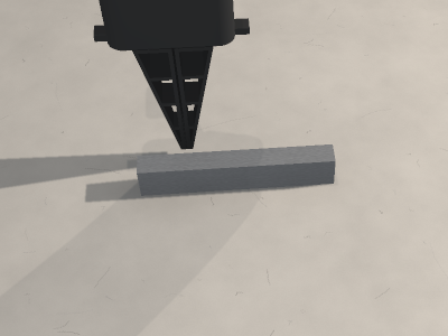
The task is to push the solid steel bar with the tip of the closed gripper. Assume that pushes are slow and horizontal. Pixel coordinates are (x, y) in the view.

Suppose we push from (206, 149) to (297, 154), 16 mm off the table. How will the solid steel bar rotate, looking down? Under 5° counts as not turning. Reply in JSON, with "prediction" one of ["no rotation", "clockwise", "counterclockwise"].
{"prediction": "no rotation"}
